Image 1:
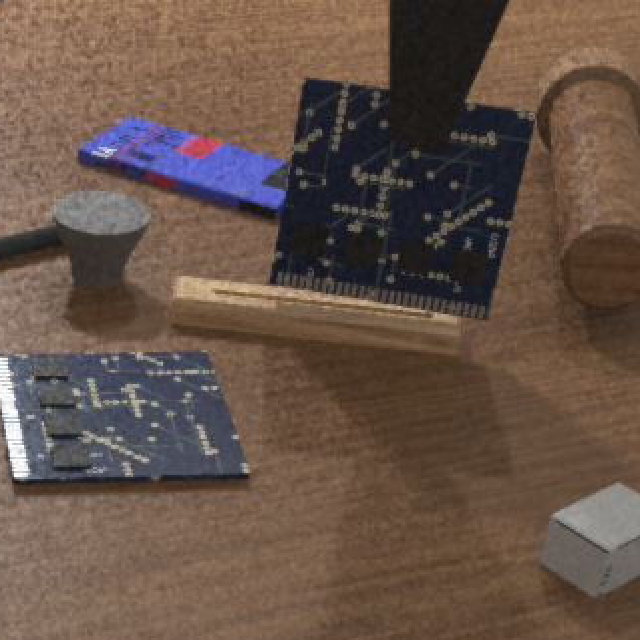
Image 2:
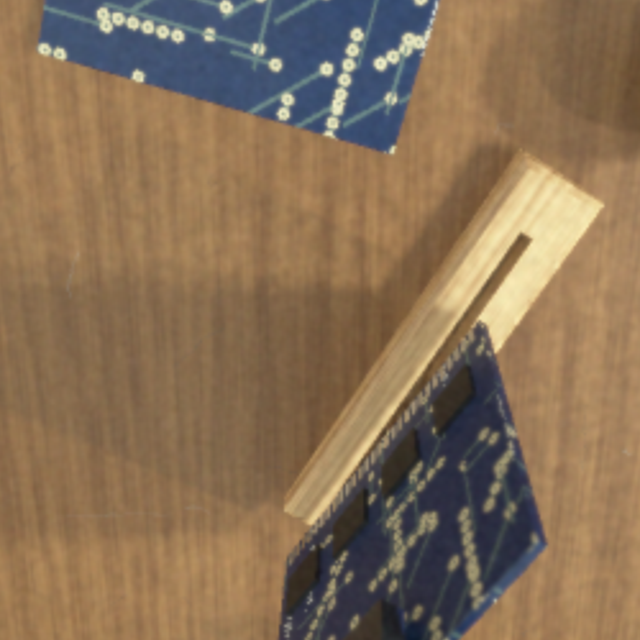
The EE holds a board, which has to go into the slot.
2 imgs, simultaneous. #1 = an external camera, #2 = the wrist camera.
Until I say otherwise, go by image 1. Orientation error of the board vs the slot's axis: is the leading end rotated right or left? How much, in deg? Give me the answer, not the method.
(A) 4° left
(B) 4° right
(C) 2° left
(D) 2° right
C

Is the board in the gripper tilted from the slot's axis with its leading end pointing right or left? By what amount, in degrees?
Left, 2°

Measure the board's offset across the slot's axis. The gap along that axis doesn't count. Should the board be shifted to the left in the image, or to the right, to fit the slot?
It should be shifted to the left.

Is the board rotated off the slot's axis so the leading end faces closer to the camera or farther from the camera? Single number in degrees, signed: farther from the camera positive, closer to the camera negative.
-3

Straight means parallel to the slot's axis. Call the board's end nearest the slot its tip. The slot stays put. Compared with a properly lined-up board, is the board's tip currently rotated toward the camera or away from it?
The tip is rotated 3° toward the camera.

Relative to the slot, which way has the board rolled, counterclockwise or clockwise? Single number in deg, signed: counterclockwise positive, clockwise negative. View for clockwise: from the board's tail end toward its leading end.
-3

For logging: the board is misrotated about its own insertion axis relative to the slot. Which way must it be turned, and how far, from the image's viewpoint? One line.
counterclockwise 3 degrees
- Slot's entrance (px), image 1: (322, 303)
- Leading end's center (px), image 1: (377, 301)
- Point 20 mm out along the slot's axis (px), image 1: (331, 235)
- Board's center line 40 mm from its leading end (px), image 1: (406, 158)
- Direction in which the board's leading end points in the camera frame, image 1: [-0.10, 0.83, 0.55]
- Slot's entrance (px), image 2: (427, 376)
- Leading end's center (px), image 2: (380, 447)
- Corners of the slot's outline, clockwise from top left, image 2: (520, 231), (533, 239), (345, 506), (332, 499)
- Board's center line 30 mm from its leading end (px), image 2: (385, 560)
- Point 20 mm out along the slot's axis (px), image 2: (432, 433)
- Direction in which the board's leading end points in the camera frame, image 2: [0.00, -0.42, 0.91]
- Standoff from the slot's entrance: 3 mm
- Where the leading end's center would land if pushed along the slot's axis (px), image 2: (381, 439)
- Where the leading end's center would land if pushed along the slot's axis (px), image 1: (376, 310)
